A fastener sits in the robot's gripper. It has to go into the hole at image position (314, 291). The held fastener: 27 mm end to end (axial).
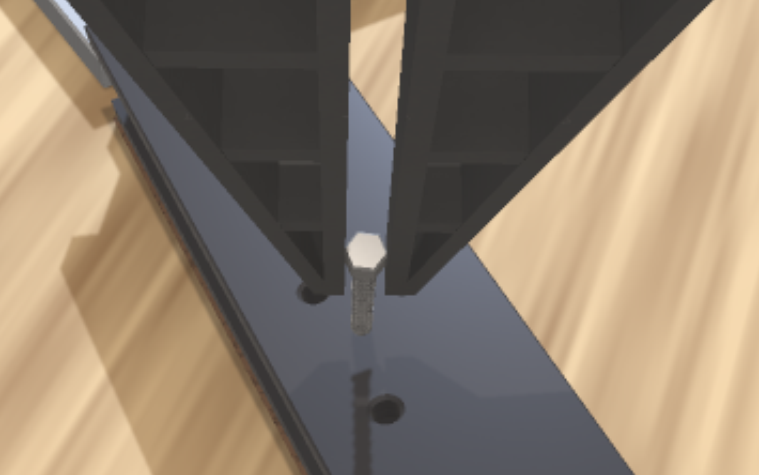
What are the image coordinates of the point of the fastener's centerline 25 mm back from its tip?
[365, 258]

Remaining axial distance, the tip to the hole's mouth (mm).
2.5 mm

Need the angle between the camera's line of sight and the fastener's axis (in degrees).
19°

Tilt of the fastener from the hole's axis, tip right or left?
left

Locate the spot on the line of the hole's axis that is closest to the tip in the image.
[311, 279]

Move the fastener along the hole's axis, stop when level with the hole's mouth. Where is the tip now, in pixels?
[363, 337]

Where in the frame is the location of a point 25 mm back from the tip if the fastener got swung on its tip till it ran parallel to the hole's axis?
[334, 196]

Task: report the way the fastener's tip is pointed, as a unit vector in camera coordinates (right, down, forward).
[0.01, 0.23, 0.97]

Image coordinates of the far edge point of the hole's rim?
[312, 280]

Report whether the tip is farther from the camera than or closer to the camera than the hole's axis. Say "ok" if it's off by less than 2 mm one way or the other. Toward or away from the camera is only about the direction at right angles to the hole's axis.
closer

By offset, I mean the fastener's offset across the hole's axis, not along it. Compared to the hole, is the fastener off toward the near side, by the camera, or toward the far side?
Toward the near side, 10.3 mm.

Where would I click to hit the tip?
[361, 326]

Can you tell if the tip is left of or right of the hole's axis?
right

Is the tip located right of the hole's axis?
yes

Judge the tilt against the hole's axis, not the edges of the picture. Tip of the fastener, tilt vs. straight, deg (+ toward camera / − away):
-22°

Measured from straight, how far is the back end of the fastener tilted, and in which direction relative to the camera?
22°, toward the camera
